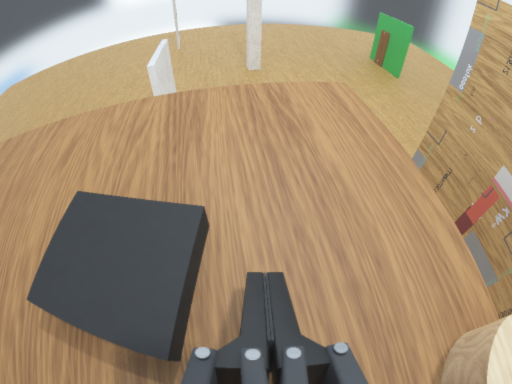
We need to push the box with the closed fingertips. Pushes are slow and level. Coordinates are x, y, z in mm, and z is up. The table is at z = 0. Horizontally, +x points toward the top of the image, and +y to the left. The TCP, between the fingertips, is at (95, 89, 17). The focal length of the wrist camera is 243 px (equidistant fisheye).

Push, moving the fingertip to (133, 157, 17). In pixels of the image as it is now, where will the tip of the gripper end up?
(151, 222)

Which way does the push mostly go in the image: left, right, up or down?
left

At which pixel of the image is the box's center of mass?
(113, 265)

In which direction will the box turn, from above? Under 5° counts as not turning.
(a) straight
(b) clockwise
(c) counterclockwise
c

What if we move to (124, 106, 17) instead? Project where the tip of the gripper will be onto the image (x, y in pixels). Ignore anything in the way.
(232, 239)

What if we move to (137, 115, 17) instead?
(218, 219)
